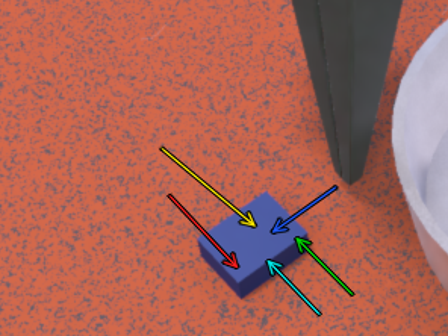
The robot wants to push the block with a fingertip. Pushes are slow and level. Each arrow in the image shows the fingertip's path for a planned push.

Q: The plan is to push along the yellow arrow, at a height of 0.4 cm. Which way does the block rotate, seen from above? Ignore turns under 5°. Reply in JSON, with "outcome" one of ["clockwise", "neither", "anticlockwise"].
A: {"outcome": "clockwise"}
